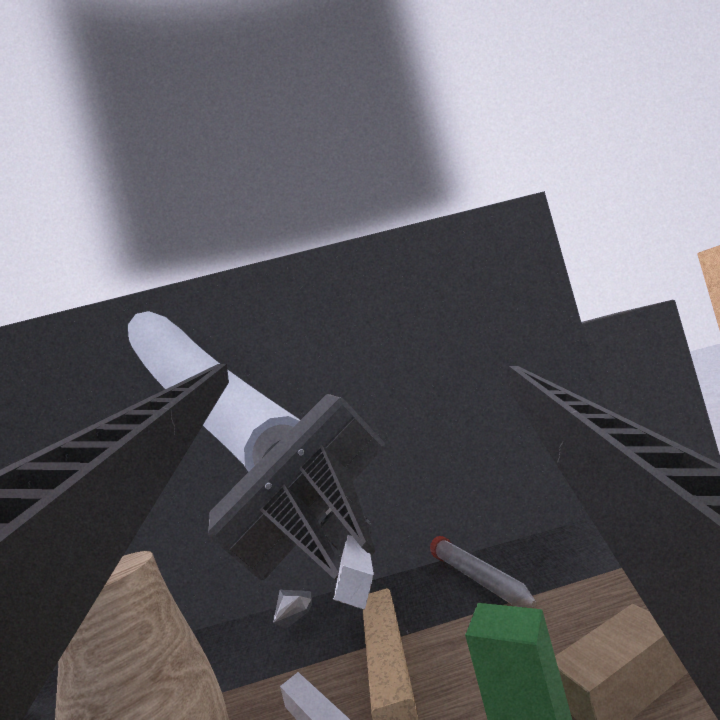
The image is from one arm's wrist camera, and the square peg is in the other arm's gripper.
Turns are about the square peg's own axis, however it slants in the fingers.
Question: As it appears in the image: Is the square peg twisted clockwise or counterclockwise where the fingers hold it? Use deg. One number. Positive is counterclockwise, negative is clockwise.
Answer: 27
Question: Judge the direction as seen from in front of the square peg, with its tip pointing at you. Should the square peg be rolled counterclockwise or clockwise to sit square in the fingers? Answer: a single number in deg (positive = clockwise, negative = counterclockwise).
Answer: 27
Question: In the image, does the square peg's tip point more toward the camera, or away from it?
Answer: Toward
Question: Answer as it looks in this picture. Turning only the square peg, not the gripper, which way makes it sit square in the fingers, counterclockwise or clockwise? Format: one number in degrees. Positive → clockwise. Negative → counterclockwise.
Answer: 27
